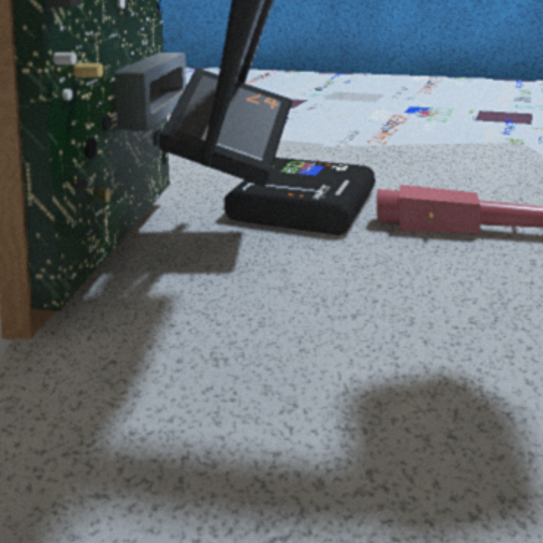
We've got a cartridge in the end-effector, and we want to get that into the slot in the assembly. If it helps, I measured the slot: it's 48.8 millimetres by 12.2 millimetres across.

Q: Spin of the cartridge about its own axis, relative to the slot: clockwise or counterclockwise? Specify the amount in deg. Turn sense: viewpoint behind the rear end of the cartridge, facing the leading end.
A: 30 degrees counterclockwise
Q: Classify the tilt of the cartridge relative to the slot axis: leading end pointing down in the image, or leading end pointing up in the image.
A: up
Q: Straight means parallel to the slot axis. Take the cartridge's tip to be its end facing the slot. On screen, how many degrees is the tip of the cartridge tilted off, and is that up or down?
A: 18°, up
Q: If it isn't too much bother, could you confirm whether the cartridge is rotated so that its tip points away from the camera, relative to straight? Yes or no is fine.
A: No
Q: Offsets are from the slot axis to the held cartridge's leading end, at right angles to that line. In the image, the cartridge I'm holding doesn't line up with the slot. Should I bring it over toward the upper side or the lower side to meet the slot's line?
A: upper
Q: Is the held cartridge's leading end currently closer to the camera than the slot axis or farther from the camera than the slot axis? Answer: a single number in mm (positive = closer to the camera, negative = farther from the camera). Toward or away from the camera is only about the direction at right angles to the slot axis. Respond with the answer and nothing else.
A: -1.7
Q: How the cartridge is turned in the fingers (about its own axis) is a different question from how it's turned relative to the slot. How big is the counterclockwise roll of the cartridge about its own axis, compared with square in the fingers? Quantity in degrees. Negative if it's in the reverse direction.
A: 18
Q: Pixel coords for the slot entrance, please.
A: (167, 87)
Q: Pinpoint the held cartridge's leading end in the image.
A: (177, 105)
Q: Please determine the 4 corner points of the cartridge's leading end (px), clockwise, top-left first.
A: (195, 68), (193, 81), (158, 147), (160, 134)
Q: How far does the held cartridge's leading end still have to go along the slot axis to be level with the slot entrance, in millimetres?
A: 4.2 mm
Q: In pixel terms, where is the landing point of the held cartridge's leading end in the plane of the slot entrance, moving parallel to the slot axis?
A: (168, 105)
